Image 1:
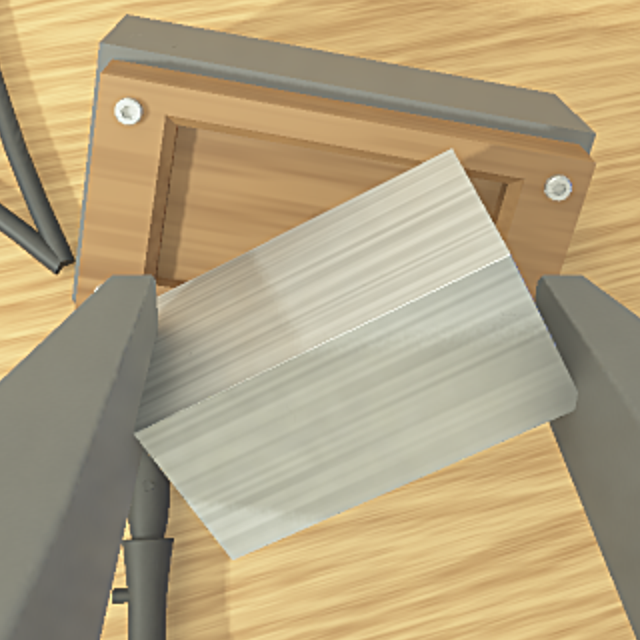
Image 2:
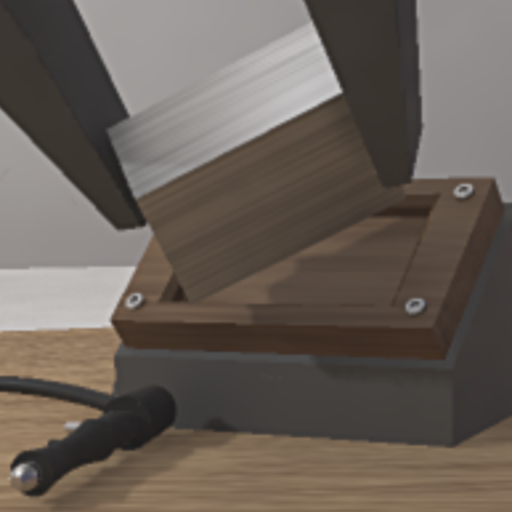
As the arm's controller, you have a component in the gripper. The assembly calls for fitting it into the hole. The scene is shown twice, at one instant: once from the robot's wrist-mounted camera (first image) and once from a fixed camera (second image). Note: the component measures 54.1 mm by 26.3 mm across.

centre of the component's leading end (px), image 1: [337, 286]
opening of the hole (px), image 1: [327, 239]
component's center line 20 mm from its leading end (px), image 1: [348, 353]
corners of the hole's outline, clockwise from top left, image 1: [175, 128], [510, 187], [465, 341], [152, 289]
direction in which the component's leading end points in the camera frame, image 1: [-0.04, -0.43, 0.90]
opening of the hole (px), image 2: [295, 249]
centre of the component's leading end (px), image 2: [280, 218]
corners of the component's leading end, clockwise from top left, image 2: [162, 236], [367, 132], [406, 198], [191, 306]
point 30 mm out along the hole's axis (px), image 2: [252, 156]
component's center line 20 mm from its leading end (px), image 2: [253, 157]
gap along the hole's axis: 0.0129 m
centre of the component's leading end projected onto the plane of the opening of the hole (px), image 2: [298, 257]
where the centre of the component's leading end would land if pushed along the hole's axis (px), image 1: [333, 253]
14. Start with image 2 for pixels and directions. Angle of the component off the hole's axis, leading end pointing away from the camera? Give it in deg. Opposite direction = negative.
4
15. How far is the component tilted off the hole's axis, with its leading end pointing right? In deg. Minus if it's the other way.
-1
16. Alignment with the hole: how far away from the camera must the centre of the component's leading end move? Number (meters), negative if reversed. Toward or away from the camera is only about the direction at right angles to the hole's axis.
0.0030
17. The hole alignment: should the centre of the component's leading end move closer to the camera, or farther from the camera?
farther
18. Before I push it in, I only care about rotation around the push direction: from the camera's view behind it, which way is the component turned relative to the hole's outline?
Counterclockwise
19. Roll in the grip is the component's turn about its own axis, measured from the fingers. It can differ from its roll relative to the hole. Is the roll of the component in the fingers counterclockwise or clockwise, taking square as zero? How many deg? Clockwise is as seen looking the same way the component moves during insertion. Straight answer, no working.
28° counterclockwise
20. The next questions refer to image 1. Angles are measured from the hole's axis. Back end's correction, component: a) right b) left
b
